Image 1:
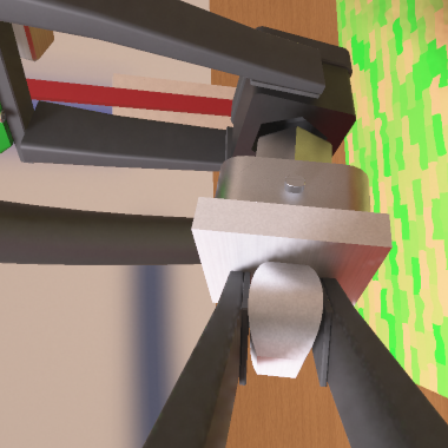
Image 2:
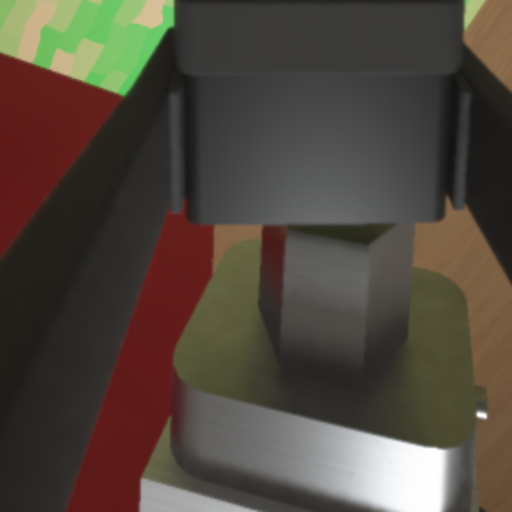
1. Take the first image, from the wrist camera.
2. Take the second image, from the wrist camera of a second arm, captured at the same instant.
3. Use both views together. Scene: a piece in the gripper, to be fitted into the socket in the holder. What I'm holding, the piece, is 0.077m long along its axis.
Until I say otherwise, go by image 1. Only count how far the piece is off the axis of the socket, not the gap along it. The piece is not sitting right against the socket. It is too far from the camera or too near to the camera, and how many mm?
Too near to the camera, by 6 mm.
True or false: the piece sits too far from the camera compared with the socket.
False
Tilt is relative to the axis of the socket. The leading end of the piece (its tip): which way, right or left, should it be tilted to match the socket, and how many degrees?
Left, 4.6°
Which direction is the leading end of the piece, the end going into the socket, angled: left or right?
right
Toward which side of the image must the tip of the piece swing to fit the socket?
Left
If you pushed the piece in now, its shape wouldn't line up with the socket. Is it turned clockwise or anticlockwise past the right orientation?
It's turned anticlockwise past it.
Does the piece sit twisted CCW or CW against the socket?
It sits twisted 14.6° CCW.
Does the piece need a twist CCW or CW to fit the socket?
It needs a 14.6° twist CW.
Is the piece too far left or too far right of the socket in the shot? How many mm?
Right, 2 mm
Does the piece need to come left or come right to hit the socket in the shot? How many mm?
Left, 2 mm
